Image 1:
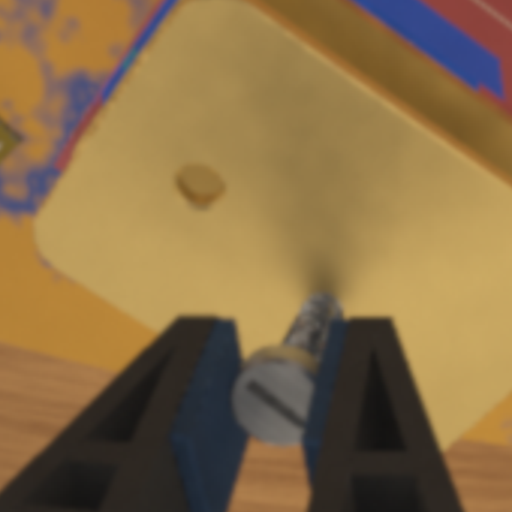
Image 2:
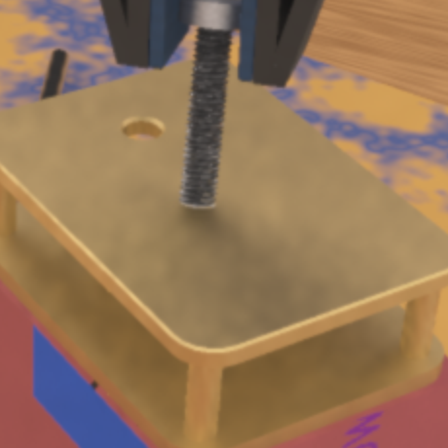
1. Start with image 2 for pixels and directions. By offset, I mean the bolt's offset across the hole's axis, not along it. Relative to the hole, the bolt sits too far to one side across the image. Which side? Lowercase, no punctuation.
right
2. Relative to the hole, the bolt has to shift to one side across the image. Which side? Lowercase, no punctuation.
left
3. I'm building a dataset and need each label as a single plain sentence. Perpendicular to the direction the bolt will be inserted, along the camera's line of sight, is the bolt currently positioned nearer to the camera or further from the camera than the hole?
It is positioned nearer to the camera.
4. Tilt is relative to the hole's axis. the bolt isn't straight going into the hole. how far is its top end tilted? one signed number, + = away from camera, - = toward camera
+20°
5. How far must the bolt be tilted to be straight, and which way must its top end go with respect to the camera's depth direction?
20 degrees, top end toward the camera
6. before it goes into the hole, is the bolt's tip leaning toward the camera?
yes
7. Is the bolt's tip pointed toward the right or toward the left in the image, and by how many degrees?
Toward the left, 2°
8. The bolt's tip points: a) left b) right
a
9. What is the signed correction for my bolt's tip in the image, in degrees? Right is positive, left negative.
2°
